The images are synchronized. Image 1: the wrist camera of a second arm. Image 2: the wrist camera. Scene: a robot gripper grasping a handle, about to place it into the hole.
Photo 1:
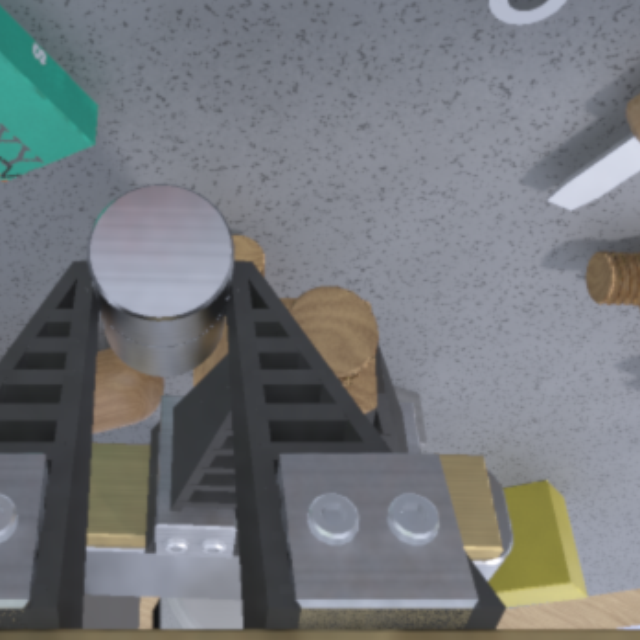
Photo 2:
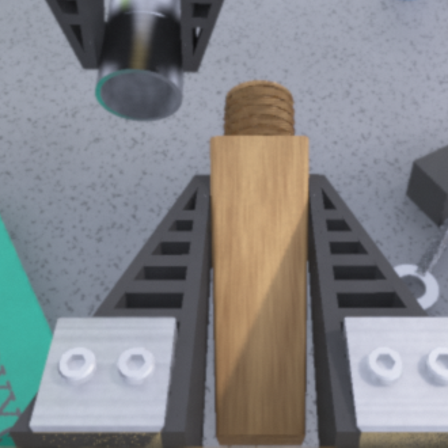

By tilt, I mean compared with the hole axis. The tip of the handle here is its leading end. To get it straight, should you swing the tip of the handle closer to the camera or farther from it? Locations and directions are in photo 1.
farther

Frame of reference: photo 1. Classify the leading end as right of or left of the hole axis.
right

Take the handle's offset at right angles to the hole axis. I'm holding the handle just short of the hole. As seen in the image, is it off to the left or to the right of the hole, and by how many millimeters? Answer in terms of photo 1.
To the right, 27.0 mm
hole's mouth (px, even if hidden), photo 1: (163, 316)
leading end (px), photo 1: (331, 329)
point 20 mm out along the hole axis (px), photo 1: (165, 350)
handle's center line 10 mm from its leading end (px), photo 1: (322, 344)
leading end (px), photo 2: (259, 98)
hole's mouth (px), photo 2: (138, 96)
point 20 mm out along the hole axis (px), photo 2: (129, 172)
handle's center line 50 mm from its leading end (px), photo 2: (260, 320)
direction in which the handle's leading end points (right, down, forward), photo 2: [0.00, -0.85, 0.53]
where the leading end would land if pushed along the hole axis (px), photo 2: (259, 93)
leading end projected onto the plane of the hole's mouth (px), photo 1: (333, 327)
